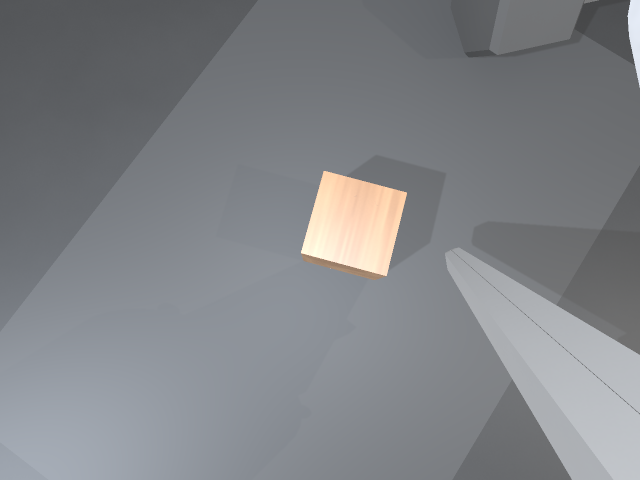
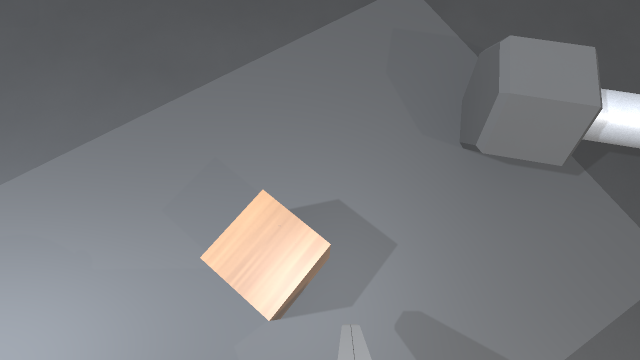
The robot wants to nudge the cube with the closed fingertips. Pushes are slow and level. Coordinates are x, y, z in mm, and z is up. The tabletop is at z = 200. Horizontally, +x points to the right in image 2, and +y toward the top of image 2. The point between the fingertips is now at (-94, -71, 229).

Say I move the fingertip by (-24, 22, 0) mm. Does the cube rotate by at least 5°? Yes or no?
No
